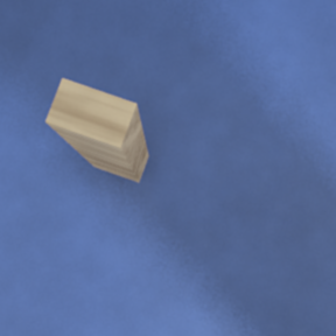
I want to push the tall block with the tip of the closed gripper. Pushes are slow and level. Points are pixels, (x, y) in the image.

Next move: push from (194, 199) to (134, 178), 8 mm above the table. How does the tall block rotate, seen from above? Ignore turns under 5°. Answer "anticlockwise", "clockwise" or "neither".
clockwise
